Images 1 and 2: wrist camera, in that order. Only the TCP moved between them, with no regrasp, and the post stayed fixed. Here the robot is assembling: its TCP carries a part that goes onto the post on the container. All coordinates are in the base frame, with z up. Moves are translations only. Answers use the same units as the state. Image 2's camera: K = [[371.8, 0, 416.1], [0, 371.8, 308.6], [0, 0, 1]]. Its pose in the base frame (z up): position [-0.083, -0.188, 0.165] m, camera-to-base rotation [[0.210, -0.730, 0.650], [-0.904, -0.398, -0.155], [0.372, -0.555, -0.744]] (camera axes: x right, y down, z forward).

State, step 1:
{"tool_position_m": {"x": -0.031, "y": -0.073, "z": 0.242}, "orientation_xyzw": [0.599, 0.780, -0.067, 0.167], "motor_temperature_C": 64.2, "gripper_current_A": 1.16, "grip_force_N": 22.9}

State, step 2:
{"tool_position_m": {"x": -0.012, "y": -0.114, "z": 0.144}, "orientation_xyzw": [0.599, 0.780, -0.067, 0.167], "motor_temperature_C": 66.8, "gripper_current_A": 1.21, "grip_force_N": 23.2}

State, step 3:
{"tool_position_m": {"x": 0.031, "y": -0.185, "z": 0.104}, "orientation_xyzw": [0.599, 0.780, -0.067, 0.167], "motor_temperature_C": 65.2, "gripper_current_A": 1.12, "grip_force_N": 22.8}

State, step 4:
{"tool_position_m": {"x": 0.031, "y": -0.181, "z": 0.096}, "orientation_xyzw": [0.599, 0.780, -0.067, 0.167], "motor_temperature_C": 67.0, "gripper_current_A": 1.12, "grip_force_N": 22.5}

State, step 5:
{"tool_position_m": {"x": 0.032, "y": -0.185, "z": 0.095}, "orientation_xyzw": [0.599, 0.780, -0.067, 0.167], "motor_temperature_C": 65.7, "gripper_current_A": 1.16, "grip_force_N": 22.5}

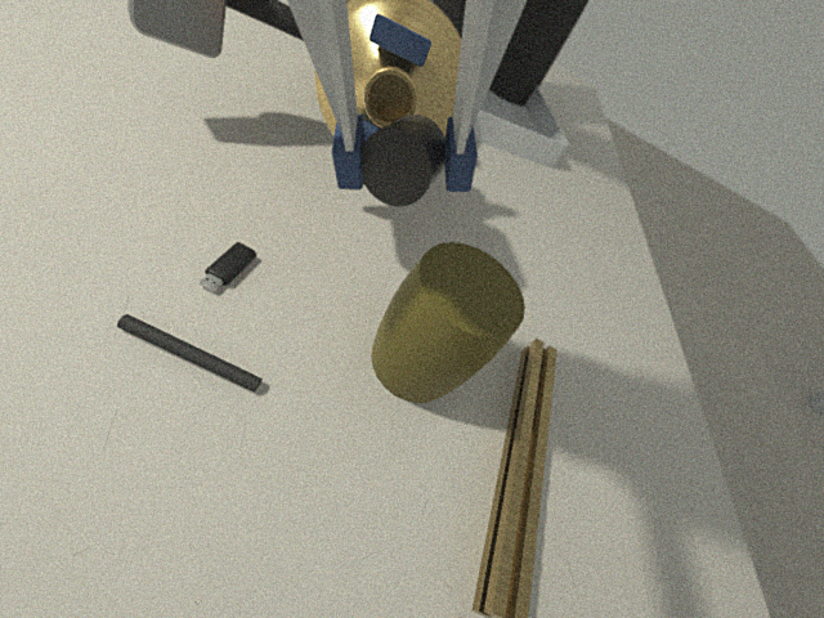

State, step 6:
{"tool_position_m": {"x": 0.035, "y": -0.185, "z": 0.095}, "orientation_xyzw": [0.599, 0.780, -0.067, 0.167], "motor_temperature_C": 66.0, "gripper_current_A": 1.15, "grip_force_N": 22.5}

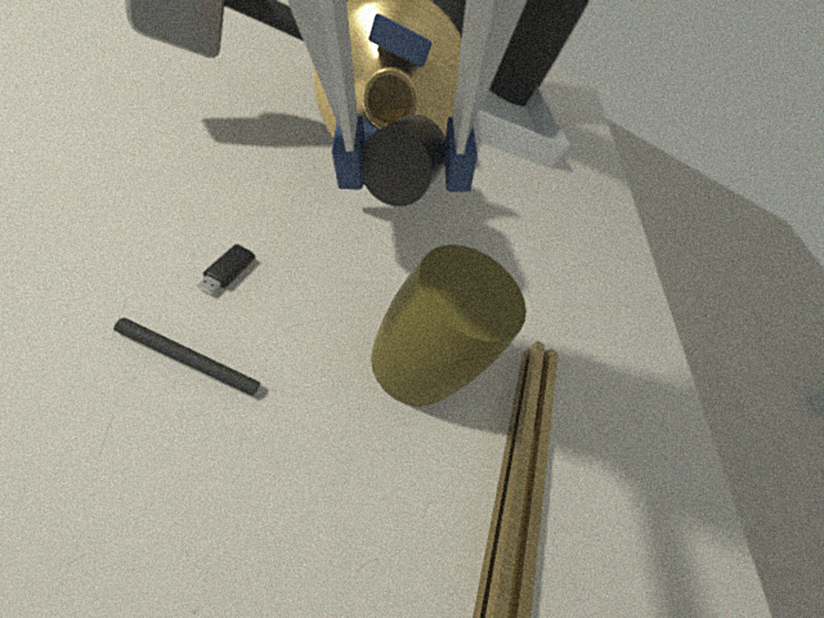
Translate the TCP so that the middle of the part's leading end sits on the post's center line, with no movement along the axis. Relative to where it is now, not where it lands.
{"x": 0.001, "y": 0.014, "z": 0.010}
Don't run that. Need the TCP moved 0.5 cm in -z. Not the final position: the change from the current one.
{"x": 0.000, "y": 0.000, "z": -0.005}
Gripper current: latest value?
1.15 A
